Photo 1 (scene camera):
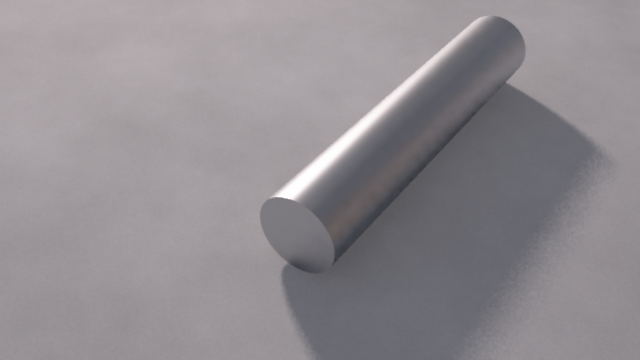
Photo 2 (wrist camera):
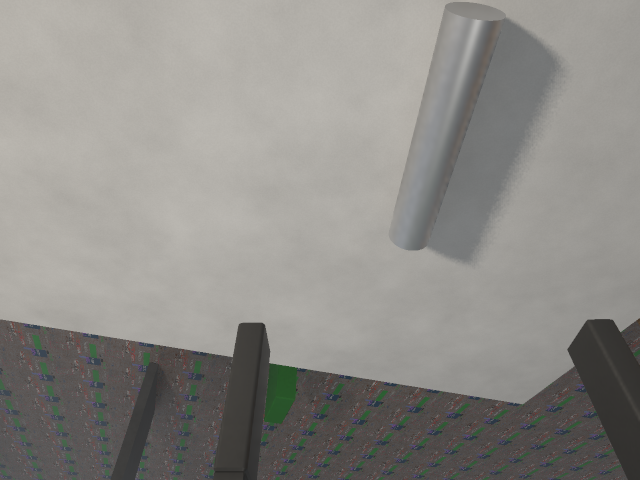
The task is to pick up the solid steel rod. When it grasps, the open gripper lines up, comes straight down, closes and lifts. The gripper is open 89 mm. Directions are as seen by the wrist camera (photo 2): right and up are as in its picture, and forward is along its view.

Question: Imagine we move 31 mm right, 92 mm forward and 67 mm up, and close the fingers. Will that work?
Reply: No

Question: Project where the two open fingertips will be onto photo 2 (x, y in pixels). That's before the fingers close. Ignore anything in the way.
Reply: (350, 164) and (528, 161)

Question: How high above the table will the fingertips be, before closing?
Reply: 29 mm

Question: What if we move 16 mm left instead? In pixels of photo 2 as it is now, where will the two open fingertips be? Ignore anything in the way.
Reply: (214, 337) and (521, 334)

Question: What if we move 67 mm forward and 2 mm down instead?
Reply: (286, 309) and (485, 307)

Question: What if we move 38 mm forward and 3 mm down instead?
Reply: (279, 323) and (516, 321)

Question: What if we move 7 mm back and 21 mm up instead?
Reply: (265, 269) and (589, 265)
